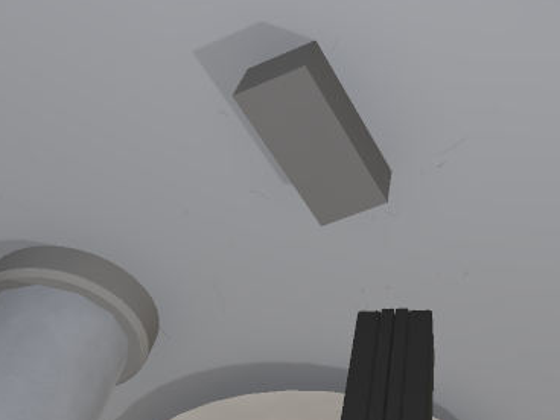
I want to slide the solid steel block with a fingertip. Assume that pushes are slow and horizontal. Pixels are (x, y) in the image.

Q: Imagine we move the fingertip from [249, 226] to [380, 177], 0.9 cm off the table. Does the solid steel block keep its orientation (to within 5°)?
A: No.
